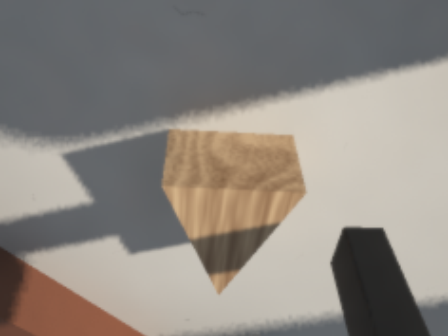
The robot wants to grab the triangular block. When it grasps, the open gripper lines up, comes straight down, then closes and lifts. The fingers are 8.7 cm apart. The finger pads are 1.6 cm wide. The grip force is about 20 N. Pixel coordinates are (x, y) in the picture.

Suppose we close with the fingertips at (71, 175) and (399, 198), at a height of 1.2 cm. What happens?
It's held firmly, and lifts cleanly.
